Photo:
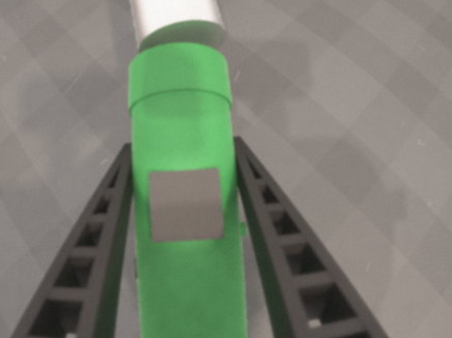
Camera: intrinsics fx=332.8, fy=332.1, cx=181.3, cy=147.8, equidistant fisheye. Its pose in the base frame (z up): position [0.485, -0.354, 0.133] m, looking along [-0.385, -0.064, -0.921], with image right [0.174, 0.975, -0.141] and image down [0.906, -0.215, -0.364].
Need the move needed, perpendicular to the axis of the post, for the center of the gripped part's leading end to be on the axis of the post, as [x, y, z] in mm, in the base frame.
[1.6, 3.1, 7.9]

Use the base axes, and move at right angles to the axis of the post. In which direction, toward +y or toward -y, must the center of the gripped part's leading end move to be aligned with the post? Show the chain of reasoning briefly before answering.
Move to the right ≈ 3.0 mm, along [0.00, 1.00, -0.01]
Move further from the camera ≈ -8.1 mm, along [-0.20, -0.01, -0.98]
y: 3.0 × 1.0 + -8.1 × -0.01 = 3.1 mm
So: +y

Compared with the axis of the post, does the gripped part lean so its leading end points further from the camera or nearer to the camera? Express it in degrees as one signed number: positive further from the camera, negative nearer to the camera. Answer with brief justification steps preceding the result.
If it were straight, the gripped part would be seen about 65° from end-on
It's seen about 61° from end-on
Its rear end leans 65 - 61 = 4° nearer to the camera, so its leading end points further from the camera
So: +4

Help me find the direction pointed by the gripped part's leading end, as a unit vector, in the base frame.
[-0.98, 0.13, 0.12]

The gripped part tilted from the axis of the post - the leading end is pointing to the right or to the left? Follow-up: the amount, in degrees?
Right, 8°

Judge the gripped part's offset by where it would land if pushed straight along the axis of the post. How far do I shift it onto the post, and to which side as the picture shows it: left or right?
3.0 mm to the right

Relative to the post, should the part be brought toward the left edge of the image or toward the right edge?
It should be brought toward the right edge.

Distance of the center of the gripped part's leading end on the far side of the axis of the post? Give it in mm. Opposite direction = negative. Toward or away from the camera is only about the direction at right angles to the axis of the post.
+8.1

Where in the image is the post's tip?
[182, 44]

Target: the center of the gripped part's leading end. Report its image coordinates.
[177, 69]

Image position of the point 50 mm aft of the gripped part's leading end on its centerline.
[188, 239]

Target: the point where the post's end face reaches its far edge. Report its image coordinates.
[186, 63]

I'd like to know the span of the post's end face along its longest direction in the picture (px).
89 px

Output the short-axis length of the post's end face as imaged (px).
43 px

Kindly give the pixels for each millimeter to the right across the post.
3.5

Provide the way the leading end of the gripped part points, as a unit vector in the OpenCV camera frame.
[-0.06, -0.96, 0.26]

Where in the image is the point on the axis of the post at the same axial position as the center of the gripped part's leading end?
[185, 55]

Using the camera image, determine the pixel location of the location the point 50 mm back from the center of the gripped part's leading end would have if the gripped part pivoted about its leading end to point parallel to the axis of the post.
[213, 235]

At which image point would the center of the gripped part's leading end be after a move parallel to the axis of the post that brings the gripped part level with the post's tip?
[175, 59]
